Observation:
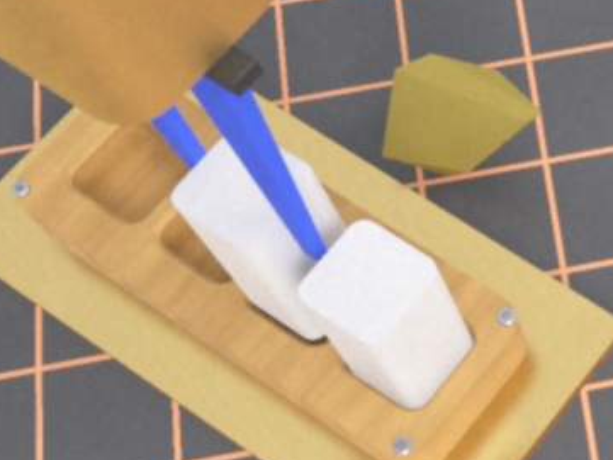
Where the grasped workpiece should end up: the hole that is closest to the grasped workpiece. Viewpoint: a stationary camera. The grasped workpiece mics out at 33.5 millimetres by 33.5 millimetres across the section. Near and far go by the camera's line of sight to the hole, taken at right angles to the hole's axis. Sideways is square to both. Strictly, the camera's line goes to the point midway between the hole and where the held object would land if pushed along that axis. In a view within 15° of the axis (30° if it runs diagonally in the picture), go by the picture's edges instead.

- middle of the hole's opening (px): (312, 285)
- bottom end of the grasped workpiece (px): (310, 283)
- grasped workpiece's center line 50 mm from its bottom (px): (263, 216)
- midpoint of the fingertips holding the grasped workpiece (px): (269, 224)
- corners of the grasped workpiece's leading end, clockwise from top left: (305, 224), (378, 271), (315, 344), (242, 296)
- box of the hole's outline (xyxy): [241, 223, 383, 348]
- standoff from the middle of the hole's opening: 1.6 mm
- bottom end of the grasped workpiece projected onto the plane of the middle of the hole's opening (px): (312, 285)
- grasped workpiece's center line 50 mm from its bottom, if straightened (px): (263, 215)
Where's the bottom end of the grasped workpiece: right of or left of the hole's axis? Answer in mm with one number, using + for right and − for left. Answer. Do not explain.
-0.3
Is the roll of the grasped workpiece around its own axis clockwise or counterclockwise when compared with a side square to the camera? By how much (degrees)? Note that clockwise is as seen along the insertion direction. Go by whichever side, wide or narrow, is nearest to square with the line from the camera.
counterclockwise, 19°
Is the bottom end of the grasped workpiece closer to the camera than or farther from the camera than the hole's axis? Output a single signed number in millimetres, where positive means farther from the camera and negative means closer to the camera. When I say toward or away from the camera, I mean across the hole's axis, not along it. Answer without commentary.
-0.1
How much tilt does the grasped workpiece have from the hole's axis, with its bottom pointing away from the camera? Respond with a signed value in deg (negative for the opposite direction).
0
